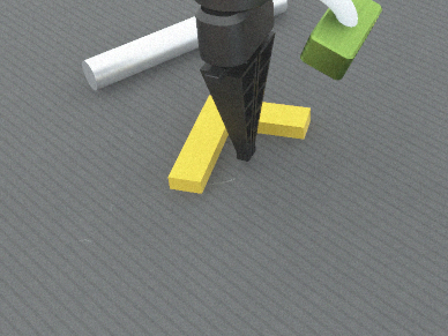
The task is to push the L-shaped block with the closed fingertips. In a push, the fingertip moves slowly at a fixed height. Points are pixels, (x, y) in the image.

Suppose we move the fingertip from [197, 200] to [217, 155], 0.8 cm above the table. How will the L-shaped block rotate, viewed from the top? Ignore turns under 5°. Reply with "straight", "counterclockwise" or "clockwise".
straight
